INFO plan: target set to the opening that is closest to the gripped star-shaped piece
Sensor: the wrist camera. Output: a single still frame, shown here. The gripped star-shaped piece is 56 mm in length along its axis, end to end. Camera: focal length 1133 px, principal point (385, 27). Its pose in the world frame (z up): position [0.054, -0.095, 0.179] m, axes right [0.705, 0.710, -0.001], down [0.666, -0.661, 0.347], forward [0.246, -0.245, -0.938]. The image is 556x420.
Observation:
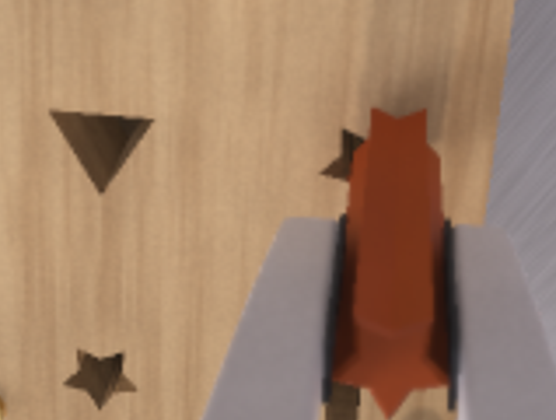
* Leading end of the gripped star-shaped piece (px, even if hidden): (397, 140)
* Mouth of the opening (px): (365, 164)
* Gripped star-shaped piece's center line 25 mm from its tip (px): (395, 218)
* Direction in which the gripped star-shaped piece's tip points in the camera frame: [0.02, -0.29, 0.96]
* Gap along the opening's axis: 0.05 cm
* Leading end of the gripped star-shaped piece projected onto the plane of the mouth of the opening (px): (397, 138)
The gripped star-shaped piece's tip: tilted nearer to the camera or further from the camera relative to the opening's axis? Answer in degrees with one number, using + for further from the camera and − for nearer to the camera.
4
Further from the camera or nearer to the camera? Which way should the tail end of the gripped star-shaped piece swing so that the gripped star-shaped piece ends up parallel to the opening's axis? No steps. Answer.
Further
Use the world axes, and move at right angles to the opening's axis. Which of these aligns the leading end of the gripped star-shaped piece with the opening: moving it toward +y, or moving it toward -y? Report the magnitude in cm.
-y, 0.61 cm
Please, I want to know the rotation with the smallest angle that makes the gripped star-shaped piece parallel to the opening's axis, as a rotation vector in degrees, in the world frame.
[2, 3, 0]
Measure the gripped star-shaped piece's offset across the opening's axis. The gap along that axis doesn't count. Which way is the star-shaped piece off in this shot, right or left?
It's off to the right.
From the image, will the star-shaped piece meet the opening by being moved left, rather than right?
Yes
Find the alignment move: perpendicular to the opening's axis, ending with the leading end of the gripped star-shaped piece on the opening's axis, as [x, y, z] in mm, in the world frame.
[-0.3, -6.1, 0.0]
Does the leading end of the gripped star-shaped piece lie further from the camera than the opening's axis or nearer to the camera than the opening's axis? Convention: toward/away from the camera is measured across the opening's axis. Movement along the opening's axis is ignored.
Nearer
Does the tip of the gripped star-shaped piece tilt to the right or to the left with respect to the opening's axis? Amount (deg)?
Right, 1 deg
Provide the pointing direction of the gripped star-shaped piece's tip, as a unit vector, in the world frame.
[0.06, -0.03, -1.00]
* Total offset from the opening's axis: 0.61 cm
